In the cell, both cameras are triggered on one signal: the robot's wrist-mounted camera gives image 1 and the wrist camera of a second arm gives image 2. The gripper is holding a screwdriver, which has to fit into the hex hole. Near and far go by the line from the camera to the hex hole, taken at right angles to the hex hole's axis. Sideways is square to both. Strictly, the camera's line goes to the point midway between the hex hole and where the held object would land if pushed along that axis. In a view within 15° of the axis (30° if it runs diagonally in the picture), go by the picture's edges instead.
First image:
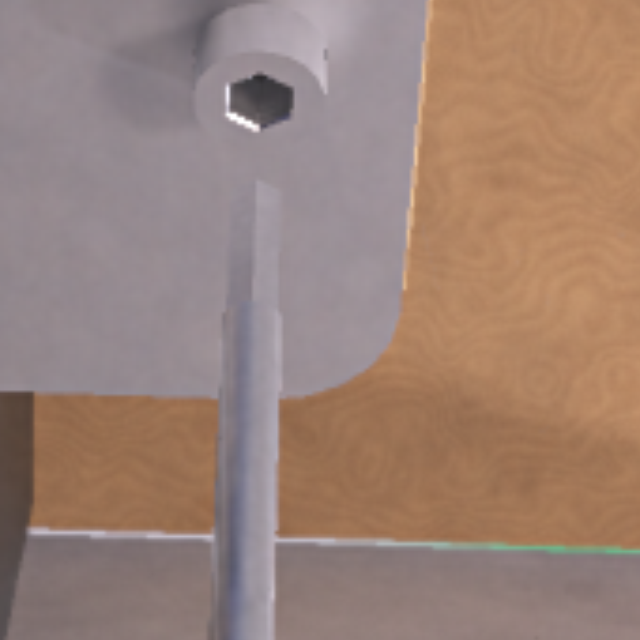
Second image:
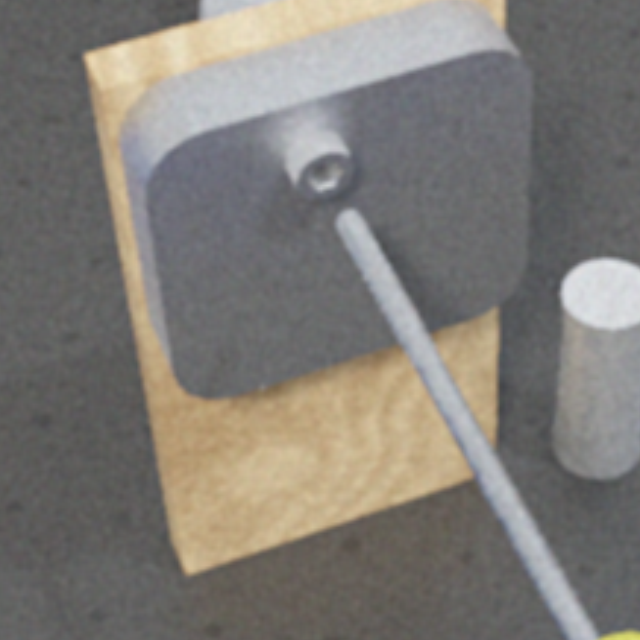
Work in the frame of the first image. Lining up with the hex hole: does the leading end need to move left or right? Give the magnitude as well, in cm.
0.0 cm
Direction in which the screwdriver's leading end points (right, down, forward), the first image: [0.04, -0.84, 0.55]
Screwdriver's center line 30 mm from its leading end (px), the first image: [242, 589]
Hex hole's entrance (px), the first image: [259, 101]
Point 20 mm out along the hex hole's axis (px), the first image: [251, 343]
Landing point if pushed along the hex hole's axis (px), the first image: [259, 97]
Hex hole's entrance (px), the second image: [325, 175]

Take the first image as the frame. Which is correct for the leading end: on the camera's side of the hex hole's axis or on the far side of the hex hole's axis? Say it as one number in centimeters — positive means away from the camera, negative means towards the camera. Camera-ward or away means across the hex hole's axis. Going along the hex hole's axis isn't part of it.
0.0
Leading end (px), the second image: [347, 218]
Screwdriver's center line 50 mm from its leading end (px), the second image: [508, 507]
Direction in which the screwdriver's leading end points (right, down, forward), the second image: [-0.35, -0.67, 0.66]
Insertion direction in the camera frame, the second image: [-0.35, -0.67, 0.66]
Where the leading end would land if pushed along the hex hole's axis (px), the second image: [323, 176]
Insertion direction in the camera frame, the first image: [0.04, -0.84, 0.54]
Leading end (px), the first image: [255, 198]
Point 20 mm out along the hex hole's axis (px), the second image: [382, 276]

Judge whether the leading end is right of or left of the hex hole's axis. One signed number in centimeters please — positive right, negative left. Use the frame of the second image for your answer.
0.0
